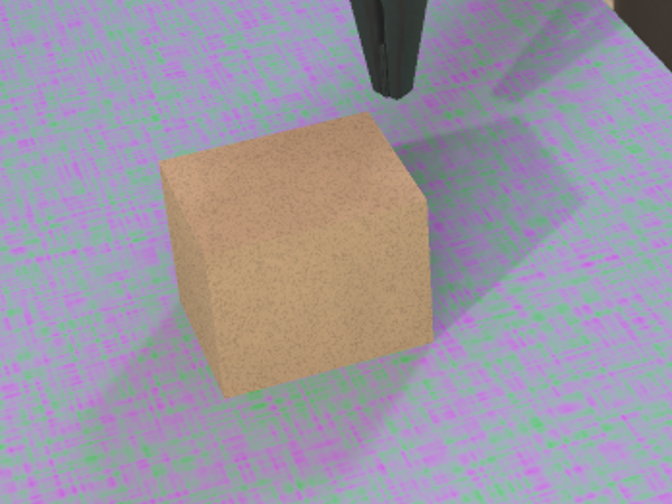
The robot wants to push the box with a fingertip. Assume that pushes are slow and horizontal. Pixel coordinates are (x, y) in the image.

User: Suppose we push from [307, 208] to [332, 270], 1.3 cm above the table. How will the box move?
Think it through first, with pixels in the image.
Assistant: In the image, it goes mostly down.
The center of mass is at [297, 252]. Projected to the push's height, it's at [302, 298].
The push's line passes right of the center of mass.
Pushing down, right of the center of mass, turns it clockwise.
Answer: It slides, and turns clockwise by about 30° (seen from above).
